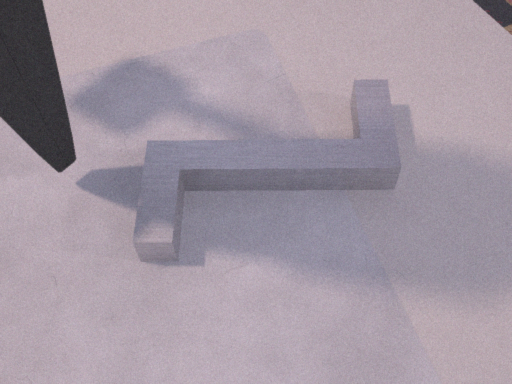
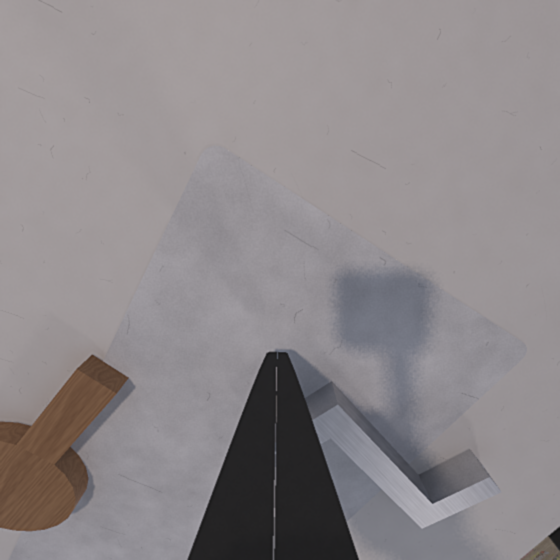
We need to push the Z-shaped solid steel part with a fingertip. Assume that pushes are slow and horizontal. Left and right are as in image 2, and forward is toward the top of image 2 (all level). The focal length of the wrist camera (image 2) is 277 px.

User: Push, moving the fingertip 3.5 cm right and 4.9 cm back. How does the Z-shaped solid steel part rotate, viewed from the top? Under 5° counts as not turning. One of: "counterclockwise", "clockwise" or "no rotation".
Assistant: no rotation

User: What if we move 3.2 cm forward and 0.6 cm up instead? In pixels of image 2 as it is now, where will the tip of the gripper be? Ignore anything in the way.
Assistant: (276, 307)
